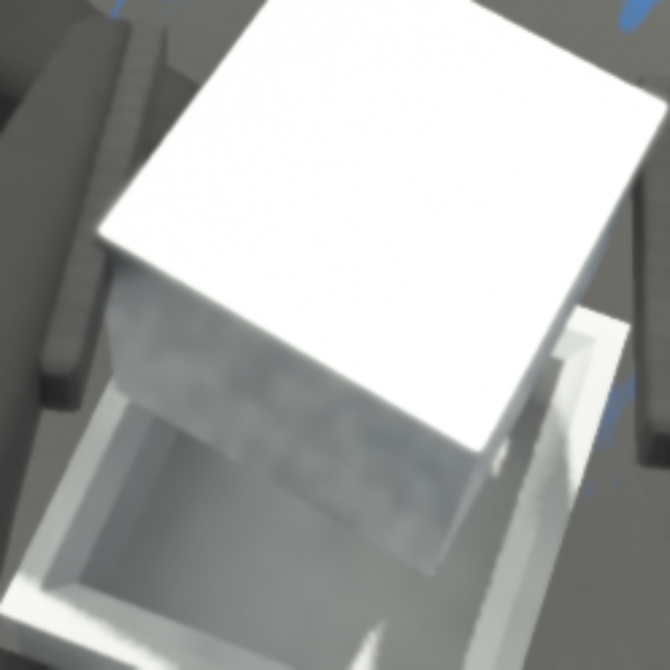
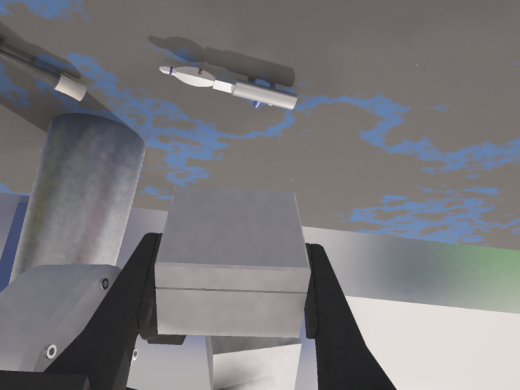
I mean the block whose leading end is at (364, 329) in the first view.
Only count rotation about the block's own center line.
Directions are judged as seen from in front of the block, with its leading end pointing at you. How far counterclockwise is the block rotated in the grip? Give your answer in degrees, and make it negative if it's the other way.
24
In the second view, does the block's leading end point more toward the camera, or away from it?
toward
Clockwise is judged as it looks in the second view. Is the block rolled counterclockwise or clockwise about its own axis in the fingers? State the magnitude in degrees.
24° counterclockwise
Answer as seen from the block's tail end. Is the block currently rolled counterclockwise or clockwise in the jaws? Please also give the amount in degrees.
24° clockwise
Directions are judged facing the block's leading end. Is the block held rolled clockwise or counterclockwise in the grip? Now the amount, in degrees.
24° counterclockwise
